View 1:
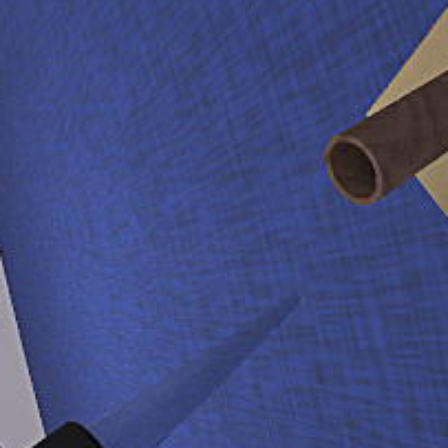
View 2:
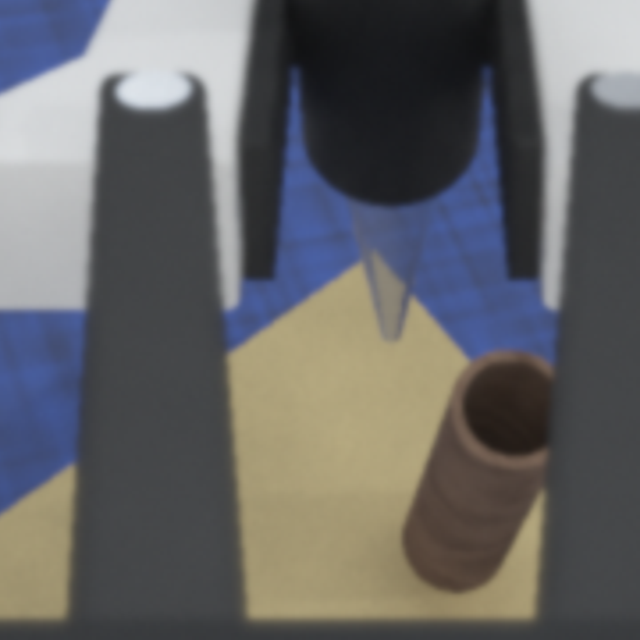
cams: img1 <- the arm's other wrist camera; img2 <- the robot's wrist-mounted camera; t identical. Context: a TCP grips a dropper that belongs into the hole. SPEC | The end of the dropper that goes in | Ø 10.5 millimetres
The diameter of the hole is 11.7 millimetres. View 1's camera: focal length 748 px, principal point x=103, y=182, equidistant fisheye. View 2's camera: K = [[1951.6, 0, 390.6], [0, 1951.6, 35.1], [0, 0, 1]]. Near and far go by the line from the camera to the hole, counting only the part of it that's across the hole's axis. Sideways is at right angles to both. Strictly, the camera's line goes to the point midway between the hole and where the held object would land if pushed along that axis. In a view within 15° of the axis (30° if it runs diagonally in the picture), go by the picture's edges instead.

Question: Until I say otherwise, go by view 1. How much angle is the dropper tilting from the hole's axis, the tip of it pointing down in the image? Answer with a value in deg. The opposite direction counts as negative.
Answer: -6

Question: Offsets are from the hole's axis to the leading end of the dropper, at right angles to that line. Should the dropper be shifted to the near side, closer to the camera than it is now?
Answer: Yes

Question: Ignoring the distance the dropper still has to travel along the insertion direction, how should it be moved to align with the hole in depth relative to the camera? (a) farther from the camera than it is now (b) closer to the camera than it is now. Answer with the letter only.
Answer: b

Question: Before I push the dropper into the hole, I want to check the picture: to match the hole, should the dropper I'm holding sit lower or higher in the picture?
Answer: higher
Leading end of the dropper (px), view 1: x=296, y=297
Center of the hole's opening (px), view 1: x=352, y=170
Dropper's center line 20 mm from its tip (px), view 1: x=216, y=364
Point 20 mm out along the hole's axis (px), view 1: x=275, y=218
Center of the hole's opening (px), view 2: x=512, y=408
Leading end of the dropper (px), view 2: x=391, y=333
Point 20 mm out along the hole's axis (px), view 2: x=543, y=338
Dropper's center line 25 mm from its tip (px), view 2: x=391, y=231
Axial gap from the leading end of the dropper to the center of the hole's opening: 19.9 mm
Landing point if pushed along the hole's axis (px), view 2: x=372, y=403
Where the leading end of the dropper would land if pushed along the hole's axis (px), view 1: x=369, y=246

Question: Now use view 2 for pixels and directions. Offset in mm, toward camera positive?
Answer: 5.5 mm

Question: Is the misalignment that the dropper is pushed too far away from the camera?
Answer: No
